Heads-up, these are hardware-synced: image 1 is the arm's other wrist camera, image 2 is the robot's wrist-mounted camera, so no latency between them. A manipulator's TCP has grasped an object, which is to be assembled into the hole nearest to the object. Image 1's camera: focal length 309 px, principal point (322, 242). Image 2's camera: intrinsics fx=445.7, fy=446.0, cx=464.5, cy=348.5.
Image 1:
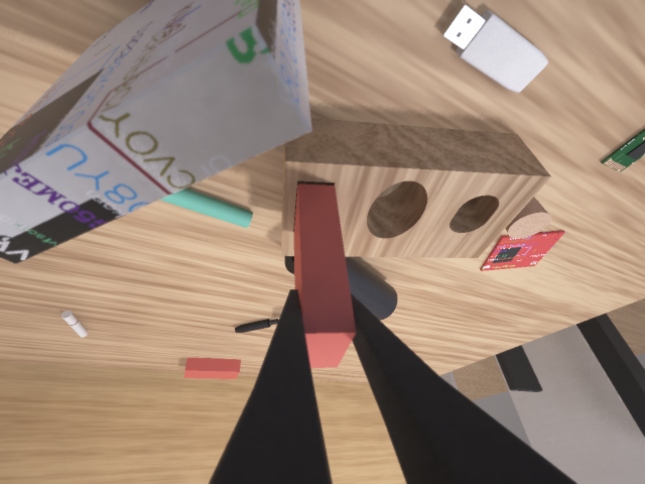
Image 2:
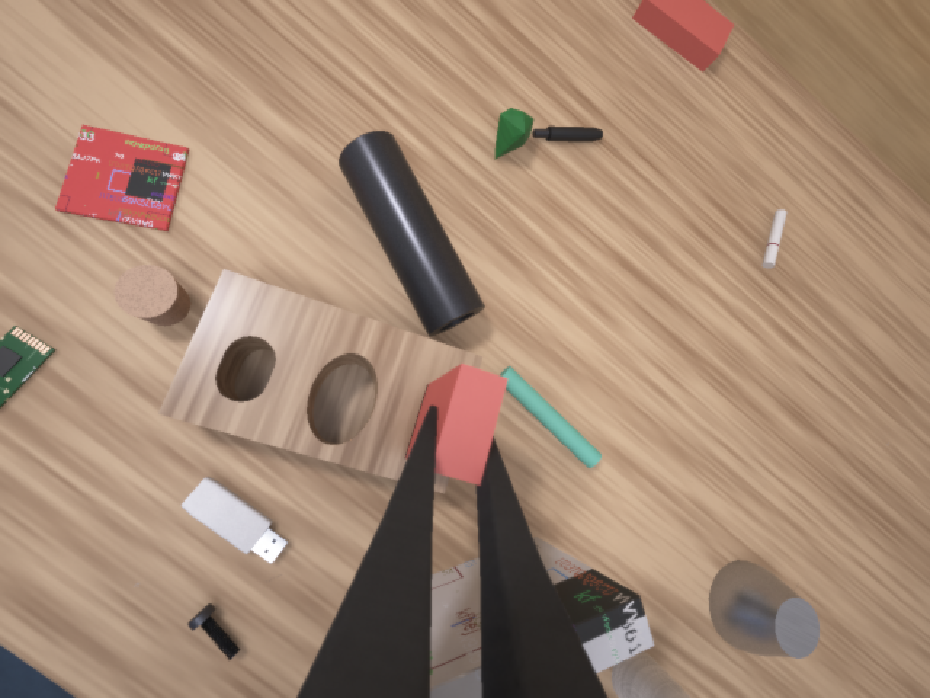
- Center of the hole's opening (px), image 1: (312, 209)
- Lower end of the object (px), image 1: (312, 212)
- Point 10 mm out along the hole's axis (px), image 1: (313, 224)
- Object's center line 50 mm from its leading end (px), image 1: (319, 301)
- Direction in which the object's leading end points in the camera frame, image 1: [-0.07, -0.78, 0.62]
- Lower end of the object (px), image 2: (433, 425)
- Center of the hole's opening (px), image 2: (433, 425)
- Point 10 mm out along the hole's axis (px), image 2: (436, 425)
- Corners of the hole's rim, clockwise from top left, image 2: (427, 383), (460, 394), (439, 468), (404, 458)
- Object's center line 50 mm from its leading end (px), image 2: (456, 424)
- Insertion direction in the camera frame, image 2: [-0.24, 0.18, 0.95]
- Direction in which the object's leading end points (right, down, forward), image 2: [-0.24, 0.18, 0.95]
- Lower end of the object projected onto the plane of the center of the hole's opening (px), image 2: (433, 425)
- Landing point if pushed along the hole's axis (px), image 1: (312, 209)
